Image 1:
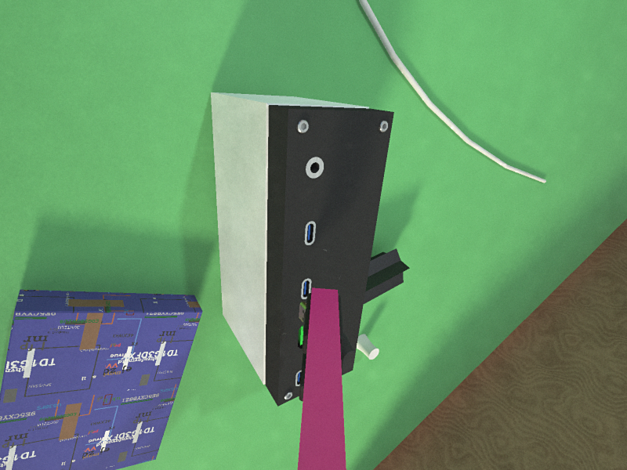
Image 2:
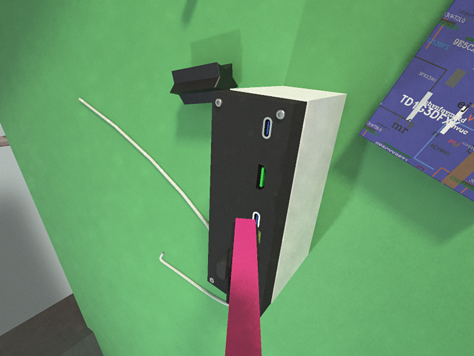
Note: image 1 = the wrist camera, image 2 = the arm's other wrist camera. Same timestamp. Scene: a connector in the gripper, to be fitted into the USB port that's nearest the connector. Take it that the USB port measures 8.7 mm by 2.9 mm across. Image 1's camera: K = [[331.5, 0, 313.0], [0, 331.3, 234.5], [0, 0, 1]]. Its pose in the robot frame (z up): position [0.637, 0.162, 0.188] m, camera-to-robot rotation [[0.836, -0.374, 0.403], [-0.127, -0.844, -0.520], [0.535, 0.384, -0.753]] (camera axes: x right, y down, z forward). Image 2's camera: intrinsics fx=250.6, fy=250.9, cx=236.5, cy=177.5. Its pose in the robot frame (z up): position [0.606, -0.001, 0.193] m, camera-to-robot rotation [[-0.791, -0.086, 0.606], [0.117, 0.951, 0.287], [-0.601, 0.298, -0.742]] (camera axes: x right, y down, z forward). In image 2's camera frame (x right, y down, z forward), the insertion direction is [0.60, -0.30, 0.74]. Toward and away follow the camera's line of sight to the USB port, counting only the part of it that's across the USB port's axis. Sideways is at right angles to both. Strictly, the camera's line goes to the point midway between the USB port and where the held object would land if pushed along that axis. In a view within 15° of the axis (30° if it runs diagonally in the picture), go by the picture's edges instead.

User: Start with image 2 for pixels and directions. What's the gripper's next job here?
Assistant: Move the connector 8.0 mm up in the image and 5.1 mm away from the camera. Then guide it straight in.
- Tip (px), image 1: [301, 309]
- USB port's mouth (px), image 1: [306, 289]
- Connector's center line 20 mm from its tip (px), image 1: [329, 340]
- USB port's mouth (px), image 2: [255, 219]
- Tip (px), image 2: [258, 236]
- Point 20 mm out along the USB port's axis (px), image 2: [235, 235]
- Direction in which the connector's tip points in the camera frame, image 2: [0.59, -0.30, 0.75]
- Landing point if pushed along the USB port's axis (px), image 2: [269, 226]
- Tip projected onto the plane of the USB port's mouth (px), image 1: [287, 294]
